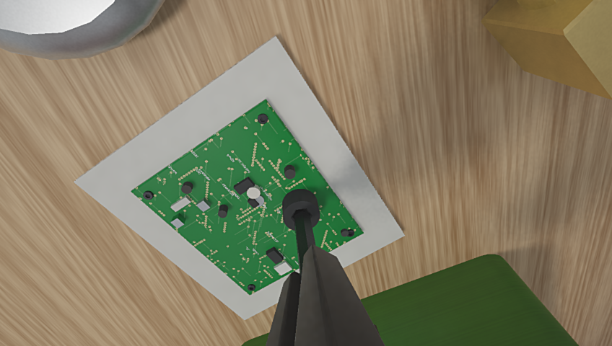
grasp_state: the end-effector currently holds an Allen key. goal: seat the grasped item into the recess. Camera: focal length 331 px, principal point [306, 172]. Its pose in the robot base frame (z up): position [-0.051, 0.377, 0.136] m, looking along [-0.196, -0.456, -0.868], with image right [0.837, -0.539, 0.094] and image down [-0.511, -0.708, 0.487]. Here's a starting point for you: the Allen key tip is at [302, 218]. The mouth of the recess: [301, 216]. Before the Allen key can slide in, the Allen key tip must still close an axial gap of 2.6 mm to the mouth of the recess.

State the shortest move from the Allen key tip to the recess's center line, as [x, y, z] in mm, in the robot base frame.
[-0.5, -0.8, 0.0]

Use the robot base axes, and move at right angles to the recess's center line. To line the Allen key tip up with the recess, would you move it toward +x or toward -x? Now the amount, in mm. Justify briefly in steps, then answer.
Move to the right ≈ -0.1 mm, along [0.89, -0.45, 0.00]
Move away from the viewer ≈ 1.0 mm, along [-0.45, -0.89, 0.00]
x: -0.1 × 0.89 + 1.0 × -0.45 = -0.5 mm
Answer: 0.5 mm -x

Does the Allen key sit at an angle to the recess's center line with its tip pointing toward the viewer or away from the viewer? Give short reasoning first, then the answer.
If it were straight, the Allen key would be seen about 37° from end-on
It's seen about 29° from end-on
Its back end leans 37 - 29 = 8° toward the viewer, so its tip points away from the viewer
Answer: Away

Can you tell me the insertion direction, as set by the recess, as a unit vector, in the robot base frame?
[0.00, 0.00, -1.00]

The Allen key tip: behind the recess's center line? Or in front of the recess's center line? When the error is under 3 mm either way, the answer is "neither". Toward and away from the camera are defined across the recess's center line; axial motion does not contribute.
neither

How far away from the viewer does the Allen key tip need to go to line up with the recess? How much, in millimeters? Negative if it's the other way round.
1.0

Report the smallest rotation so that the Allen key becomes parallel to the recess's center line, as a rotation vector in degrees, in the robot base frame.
[7, -4, 0]
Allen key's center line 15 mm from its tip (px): [304, 237]
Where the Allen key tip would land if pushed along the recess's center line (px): [301, 214]
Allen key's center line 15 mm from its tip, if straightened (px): [305, 241]
